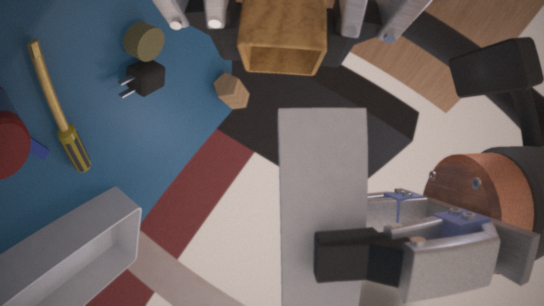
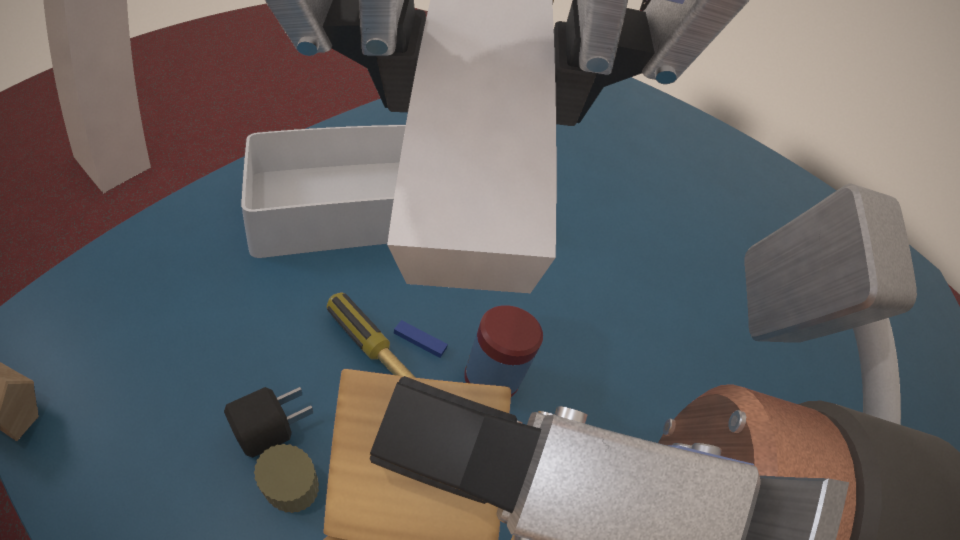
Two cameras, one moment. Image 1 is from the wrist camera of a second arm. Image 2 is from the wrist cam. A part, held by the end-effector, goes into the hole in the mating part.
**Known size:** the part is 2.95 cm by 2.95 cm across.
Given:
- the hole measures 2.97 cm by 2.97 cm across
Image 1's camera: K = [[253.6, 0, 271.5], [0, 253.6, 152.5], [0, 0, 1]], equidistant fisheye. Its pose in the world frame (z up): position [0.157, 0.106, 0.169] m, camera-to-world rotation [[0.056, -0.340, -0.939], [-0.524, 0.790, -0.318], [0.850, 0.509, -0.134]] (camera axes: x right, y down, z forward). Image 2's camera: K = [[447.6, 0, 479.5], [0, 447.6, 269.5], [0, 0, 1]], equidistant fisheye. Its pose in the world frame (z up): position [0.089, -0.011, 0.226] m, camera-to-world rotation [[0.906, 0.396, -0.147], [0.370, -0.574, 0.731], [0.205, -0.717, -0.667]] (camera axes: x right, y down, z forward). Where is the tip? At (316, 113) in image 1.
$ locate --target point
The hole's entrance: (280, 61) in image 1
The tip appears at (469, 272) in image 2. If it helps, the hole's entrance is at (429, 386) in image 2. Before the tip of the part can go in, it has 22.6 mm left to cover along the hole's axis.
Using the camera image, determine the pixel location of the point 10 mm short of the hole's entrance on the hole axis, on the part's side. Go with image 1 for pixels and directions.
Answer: (279, 83)

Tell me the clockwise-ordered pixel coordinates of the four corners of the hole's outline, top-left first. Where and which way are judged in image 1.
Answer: (241, 45), (321, 51), (311, 74), (249, 70)

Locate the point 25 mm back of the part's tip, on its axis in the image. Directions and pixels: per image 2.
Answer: (478, 165)

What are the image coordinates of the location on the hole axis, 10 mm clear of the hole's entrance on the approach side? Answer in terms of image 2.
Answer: (434, 343)

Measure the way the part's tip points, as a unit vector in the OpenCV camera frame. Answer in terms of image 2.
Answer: [-0.07, 0.96, -0.26]

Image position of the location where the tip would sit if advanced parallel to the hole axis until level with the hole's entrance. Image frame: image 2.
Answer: (458, 383)

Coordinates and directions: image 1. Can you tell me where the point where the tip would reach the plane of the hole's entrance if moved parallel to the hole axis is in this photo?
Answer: (318, 59)

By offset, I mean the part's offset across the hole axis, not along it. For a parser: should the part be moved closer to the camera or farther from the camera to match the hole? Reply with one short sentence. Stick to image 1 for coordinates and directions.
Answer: It should be moved farther from the camera.

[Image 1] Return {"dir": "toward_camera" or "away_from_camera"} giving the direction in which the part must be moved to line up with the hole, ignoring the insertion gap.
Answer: {"dir": "away_from_camera"}

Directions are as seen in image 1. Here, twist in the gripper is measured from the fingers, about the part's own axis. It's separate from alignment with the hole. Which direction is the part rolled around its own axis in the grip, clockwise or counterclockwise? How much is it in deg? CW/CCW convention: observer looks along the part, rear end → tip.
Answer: 0 degrees

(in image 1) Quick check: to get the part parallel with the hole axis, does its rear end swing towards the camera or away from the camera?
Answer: Towards

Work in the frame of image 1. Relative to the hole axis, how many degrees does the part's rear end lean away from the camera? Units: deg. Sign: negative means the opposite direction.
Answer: 2

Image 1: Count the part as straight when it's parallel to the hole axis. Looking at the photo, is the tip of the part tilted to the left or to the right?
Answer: To the left.

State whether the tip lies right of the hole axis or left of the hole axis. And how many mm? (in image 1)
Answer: 15 mm right

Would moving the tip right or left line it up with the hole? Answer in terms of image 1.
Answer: Left

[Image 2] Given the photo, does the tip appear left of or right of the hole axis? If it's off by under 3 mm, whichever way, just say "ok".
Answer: Right

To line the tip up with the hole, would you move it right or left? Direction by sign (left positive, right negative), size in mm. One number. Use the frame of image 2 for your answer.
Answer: 6
